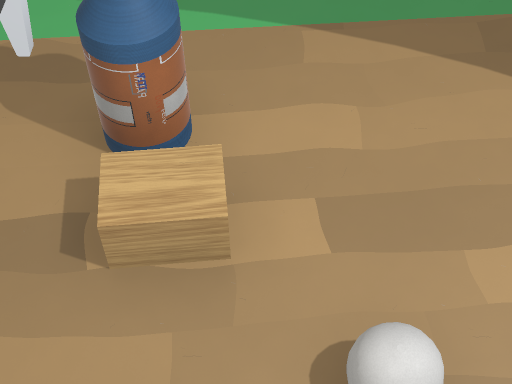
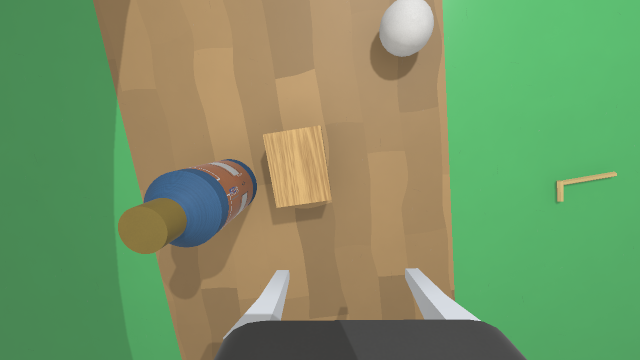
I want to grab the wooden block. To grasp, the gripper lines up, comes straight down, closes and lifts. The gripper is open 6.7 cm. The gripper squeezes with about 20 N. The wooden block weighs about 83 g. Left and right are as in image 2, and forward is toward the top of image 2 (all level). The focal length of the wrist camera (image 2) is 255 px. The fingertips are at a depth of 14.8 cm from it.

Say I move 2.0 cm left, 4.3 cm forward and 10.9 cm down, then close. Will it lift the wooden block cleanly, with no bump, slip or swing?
No.
